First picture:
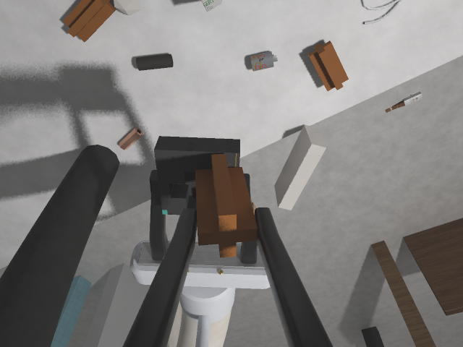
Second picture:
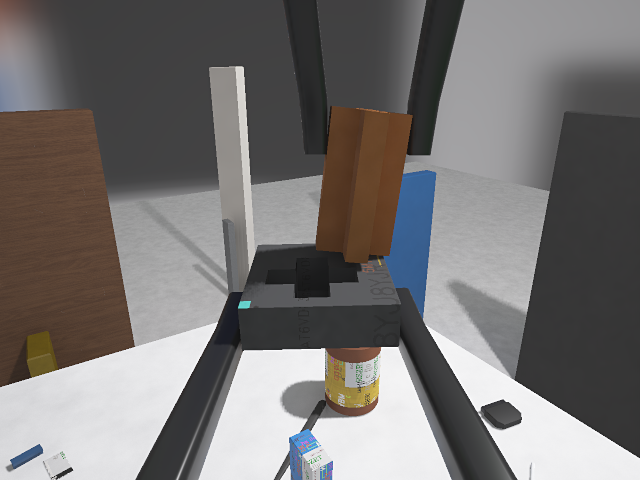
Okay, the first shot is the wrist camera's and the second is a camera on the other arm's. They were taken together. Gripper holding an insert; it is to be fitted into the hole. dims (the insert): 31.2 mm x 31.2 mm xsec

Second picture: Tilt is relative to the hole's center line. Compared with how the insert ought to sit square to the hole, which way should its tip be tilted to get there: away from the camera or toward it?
Away from the camera

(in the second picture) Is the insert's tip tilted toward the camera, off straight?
Yes.

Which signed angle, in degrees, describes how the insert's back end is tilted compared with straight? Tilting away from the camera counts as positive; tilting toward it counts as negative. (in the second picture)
+3°

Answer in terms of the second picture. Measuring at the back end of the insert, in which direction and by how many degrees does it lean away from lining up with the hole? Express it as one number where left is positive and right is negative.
-7°

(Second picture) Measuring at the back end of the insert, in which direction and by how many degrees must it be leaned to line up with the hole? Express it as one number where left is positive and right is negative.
+7°

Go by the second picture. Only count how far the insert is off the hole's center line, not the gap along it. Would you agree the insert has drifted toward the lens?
No

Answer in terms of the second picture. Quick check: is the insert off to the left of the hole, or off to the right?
It's off to the right.

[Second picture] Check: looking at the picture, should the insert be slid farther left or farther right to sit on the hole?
Farther left
